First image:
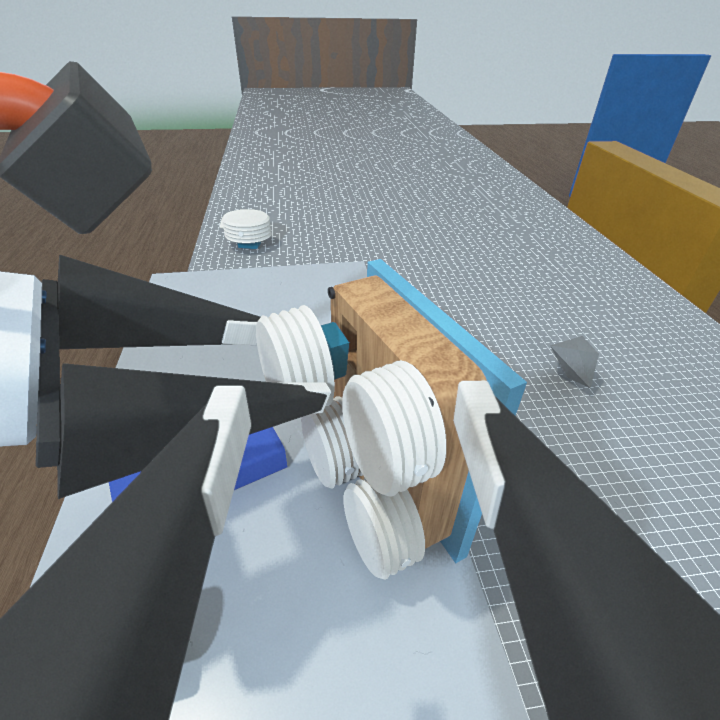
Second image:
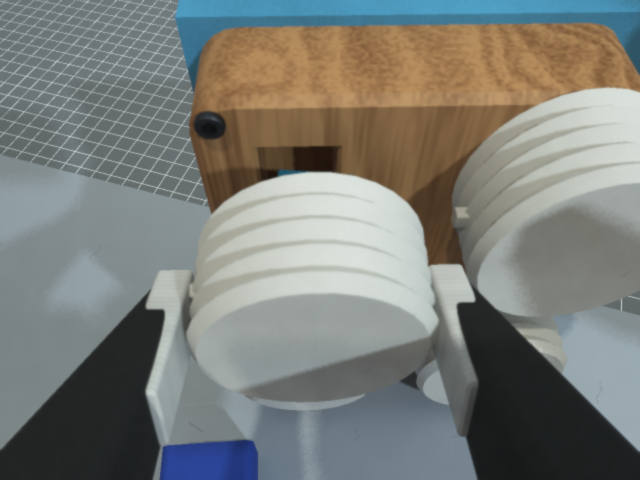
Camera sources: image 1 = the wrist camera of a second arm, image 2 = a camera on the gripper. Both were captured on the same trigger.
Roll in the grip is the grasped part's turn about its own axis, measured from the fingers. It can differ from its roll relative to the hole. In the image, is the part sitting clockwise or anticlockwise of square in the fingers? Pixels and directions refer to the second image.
clockwise
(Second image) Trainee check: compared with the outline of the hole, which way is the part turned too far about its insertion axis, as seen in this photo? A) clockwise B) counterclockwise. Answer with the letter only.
A
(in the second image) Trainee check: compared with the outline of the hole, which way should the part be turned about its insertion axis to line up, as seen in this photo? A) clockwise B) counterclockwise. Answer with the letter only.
B
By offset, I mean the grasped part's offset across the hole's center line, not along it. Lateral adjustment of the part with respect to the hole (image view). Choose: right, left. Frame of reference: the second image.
Left
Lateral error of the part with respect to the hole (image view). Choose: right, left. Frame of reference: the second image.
Right
